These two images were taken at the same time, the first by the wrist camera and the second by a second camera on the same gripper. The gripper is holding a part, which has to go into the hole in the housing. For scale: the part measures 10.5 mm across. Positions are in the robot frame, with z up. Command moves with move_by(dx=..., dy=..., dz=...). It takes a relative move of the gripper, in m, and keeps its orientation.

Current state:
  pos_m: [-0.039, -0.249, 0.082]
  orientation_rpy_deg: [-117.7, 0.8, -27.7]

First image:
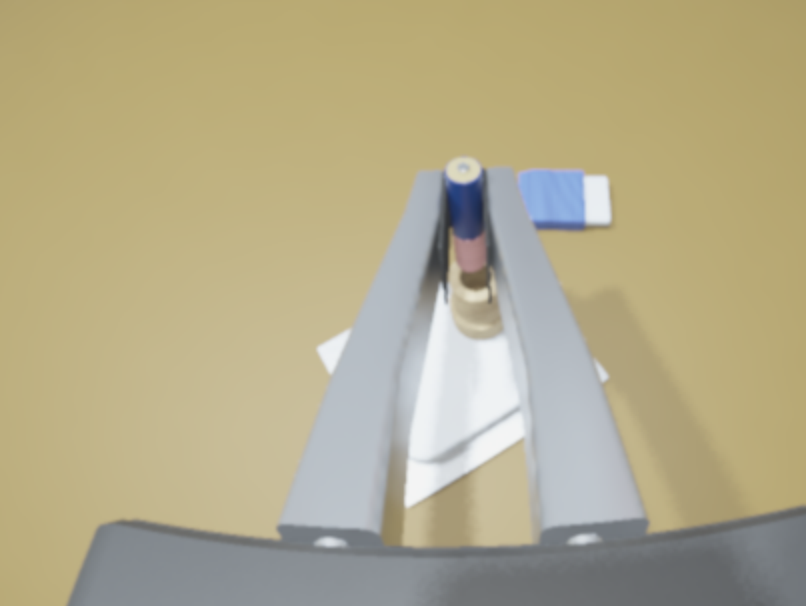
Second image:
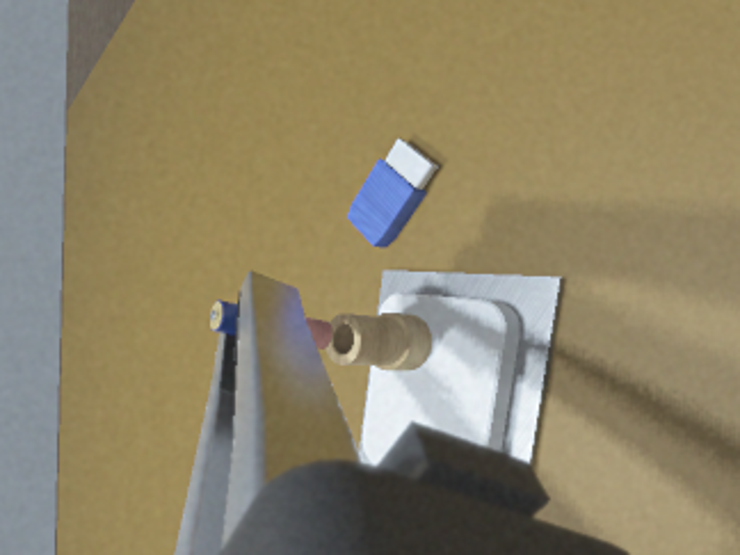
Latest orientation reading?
[-117.7, 0.8, -27.7]
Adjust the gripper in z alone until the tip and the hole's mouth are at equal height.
move_by(dx=0.000, dy=0.000, dz=-0.005)
